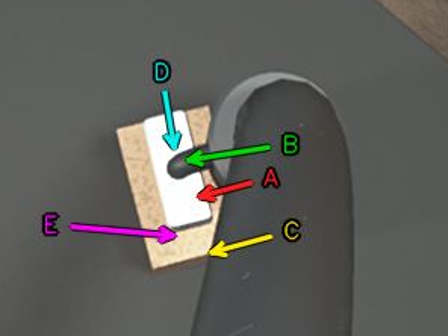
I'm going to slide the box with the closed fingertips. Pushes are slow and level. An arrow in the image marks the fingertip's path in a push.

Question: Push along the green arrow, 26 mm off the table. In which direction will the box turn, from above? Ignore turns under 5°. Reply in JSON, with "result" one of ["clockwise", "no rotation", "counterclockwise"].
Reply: {"result": "counterclockwise"}
